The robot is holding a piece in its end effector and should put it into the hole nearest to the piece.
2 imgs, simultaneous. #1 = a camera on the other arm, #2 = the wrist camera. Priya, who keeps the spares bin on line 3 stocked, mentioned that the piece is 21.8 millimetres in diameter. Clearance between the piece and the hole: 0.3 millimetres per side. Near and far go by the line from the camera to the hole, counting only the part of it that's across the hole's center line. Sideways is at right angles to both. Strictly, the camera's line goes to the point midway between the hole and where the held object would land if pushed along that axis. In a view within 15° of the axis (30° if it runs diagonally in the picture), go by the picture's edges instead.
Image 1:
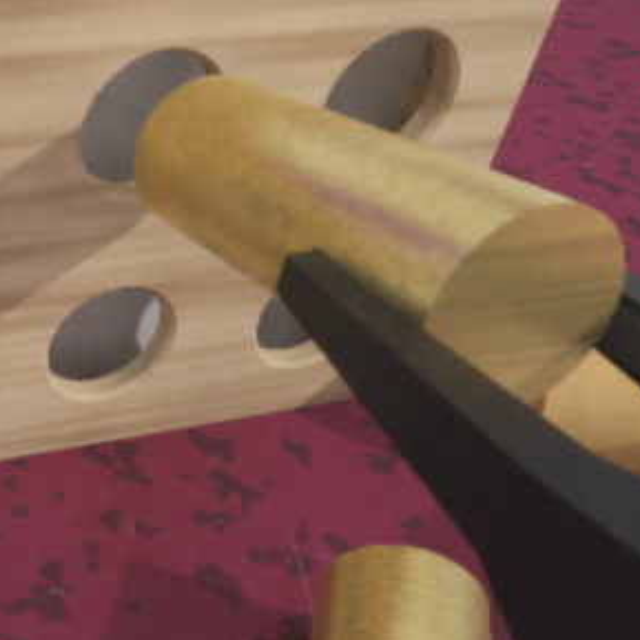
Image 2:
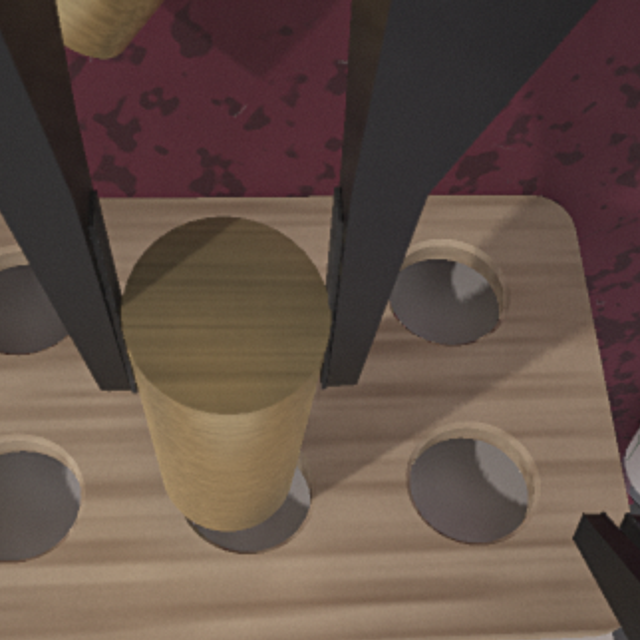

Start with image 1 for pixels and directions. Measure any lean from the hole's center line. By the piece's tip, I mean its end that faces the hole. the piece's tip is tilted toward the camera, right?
no
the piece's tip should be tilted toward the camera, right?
yes
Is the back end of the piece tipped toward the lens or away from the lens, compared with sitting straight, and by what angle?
Toward the lens, 7°
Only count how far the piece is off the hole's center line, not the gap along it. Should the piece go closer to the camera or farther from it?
Closer
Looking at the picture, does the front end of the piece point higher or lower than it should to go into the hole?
lower
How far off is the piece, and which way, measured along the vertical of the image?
2.0 mm toward the top
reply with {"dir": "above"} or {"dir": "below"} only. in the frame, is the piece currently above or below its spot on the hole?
{"dir": "above"}
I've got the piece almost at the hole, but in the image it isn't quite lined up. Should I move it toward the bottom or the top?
bottom
